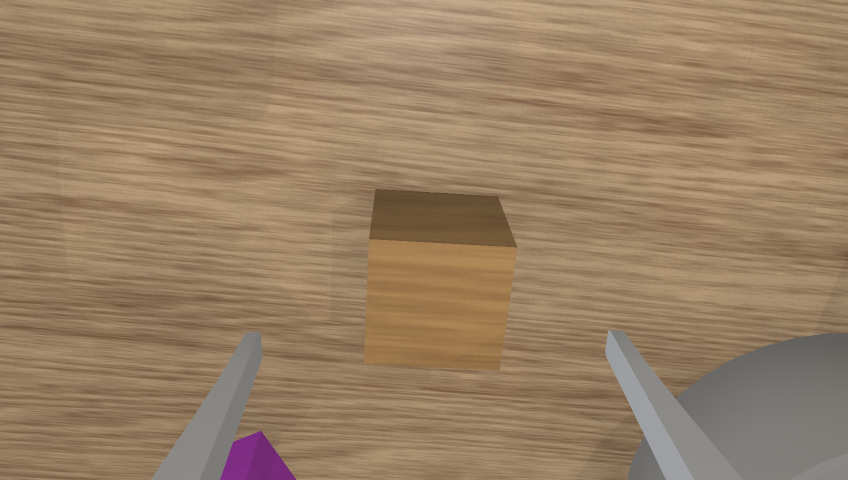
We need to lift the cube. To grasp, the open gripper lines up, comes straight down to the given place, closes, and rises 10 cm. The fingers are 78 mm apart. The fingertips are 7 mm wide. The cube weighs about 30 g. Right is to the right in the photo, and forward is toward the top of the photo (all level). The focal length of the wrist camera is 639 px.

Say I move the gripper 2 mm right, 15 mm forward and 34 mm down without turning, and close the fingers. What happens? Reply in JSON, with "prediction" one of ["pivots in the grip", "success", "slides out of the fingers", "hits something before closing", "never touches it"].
{"prediction": "success"}
